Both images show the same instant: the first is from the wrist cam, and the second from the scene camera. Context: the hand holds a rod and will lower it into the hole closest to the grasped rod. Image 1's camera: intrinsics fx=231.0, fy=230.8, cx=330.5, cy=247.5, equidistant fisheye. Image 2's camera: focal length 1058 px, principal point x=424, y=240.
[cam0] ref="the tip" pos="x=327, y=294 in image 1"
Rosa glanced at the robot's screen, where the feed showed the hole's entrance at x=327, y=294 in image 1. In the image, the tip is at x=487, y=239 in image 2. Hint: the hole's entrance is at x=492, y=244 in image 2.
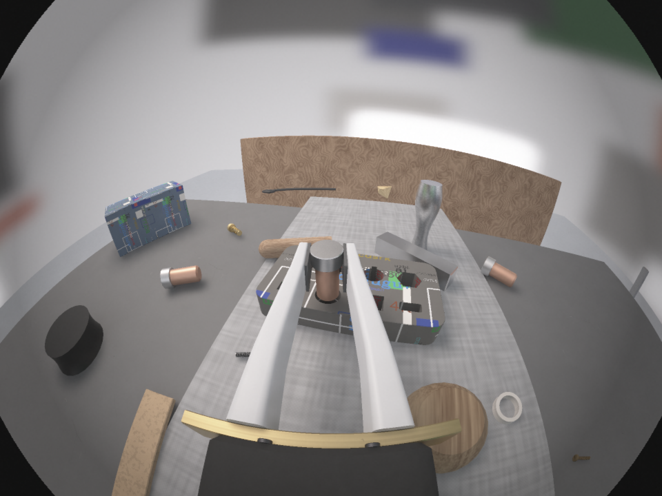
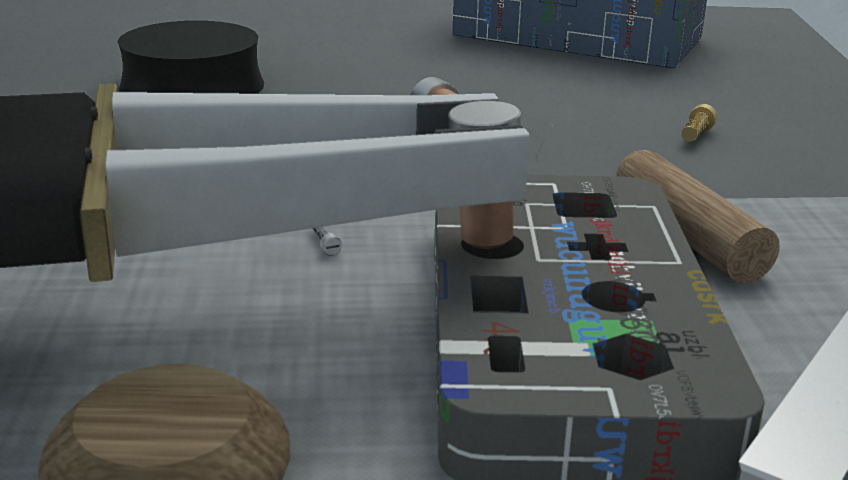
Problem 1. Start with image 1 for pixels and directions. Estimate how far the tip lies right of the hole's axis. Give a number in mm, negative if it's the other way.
0
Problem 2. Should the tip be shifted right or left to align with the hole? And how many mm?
0 mm
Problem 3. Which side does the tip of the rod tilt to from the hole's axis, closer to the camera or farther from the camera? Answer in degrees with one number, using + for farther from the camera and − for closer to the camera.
4
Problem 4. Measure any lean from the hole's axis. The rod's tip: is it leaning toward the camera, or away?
away
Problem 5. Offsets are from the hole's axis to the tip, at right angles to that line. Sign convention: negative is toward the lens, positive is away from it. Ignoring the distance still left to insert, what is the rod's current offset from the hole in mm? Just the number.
-2
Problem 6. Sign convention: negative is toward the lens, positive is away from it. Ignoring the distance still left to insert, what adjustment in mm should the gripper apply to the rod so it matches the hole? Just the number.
2
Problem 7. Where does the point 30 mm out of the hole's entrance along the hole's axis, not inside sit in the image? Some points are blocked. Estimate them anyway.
x=328, y=264
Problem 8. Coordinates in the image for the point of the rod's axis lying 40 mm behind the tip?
x=326, y=253
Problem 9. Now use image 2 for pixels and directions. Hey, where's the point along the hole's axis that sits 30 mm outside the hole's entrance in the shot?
x=497, y=160
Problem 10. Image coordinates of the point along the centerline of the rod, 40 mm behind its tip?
x=484, y=124
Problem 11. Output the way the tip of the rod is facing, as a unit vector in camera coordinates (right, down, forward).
[0.04, 0.90, 0.44]
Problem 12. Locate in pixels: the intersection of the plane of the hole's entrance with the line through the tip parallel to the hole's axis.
x=486, y=245
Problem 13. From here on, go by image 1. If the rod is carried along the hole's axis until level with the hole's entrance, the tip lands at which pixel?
x=327, y=296
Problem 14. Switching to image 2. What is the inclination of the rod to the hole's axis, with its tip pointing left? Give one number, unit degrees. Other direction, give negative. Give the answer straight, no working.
-4
